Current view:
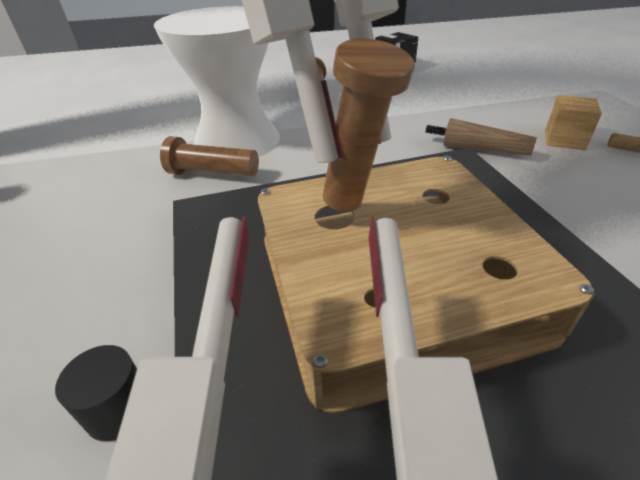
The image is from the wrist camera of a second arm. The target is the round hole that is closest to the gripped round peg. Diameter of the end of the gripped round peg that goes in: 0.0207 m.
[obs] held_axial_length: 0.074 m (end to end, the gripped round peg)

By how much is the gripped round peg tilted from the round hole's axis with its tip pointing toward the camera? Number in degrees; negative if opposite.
-8
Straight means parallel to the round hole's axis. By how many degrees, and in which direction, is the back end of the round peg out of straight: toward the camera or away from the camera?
8°, toward the camera
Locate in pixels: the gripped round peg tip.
(342, 197)
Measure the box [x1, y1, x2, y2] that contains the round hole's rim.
[314, 204, 354, 229]
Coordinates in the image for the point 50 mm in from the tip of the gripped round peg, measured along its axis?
(362, 111)
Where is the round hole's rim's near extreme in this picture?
(334, 229)
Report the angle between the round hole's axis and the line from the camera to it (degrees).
53 deg
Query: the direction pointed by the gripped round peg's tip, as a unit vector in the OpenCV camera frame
[-0.13, 0.65, 0.75]
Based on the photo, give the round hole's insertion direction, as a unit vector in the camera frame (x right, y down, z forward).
[0.03, 0.76, 0.65]
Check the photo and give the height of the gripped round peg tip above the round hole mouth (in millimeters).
12.4 mm
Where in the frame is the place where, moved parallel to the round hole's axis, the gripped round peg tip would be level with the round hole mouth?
(342, 216)
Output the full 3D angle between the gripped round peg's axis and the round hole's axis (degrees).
12 deg
